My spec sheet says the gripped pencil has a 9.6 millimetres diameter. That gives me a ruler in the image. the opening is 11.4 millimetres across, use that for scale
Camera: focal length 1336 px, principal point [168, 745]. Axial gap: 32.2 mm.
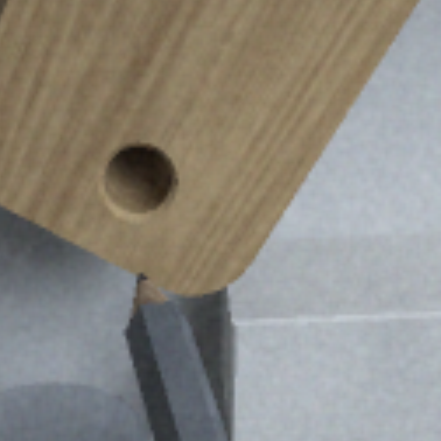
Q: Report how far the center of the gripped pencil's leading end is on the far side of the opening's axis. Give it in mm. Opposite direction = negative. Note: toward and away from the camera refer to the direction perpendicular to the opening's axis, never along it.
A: 0
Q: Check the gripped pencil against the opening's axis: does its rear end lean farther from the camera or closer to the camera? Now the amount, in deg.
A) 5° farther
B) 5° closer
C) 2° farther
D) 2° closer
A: A
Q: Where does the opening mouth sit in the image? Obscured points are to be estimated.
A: [137, 183]
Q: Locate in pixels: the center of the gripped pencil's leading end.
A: [140, 275]
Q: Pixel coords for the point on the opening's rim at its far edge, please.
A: [138, 216]
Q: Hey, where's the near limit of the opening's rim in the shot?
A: [136, 148]
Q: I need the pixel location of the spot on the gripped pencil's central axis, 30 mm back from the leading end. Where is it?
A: [177, 394]
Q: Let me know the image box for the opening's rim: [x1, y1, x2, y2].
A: [103, 149, 171, 216]
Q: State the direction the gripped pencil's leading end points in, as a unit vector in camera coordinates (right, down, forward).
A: [-0.18, -0.76, 0.62]
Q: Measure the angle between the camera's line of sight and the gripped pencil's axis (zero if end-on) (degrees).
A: 33°
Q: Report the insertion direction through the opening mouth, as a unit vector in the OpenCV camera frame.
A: [-0.03, -0.72, 0.69]
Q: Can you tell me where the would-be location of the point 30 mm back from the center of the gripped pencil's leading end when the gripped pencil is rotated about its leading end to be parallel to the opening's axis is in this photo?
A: [144, 381]
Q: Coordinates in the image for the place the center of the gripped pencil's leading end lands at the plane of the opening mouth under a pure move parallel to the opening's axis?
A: [138, 183]
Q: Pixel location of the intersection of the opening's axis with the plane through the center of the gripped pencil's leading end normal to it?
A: [140, 275]
